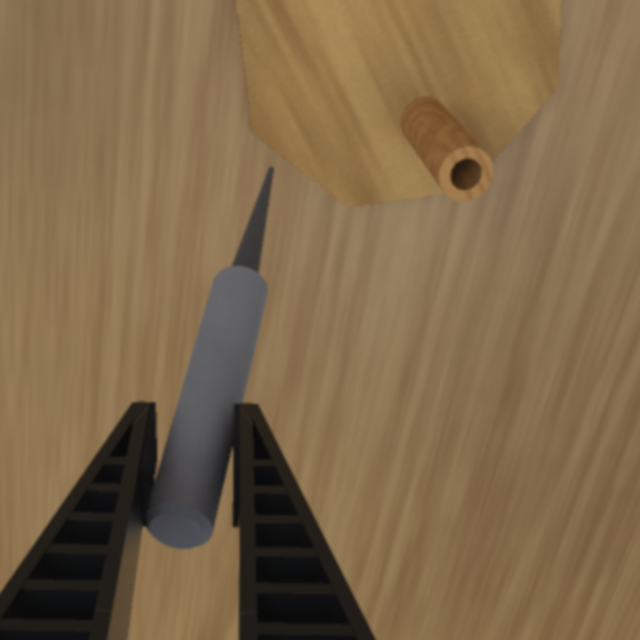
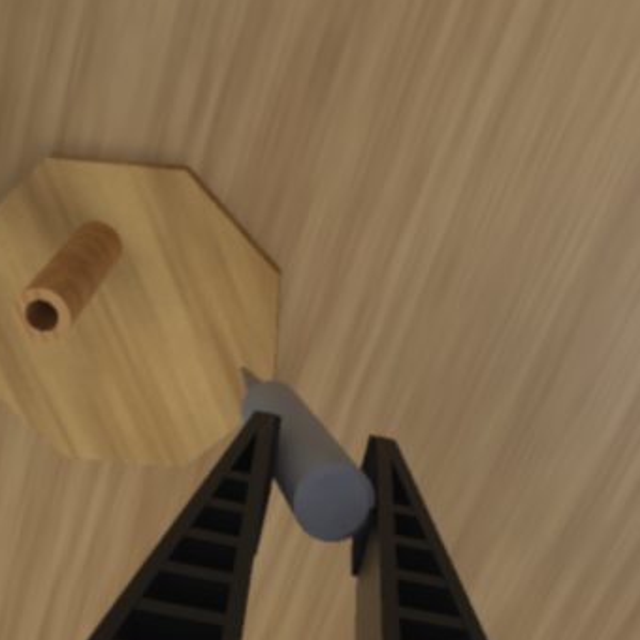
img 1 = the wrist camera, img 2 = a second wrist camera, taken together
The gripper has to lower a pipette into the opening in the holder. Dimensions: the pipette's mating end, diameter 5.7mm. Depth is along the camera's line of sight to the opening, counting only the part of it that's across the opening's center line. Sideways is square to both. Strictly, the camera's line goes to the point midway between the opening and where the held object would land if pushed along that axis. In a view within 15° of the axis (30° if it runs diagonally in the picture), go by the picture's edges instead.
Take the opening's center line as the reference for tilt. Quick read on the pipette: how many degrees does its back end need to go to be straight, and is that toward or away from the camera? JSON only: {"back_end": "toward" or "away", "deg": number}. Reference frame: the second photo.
{"back_end": "away", "deg": 19}

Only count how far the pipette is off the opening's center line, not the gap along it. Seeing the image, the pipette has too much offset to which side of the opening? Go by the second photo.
The right

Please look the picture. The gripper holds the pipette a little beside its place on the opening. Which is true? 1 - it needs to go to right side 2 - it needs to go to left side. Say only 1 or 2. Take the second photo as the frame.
2

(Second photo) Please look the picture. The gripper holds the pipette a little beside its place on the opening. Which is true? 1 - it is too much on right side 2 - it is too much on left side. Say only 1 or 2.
1

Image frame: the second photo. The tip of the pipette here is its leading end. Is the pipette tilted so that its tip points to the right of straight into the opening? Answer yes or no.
no

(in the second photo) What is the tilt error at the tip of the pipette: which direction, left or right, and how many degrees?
Left, 6°
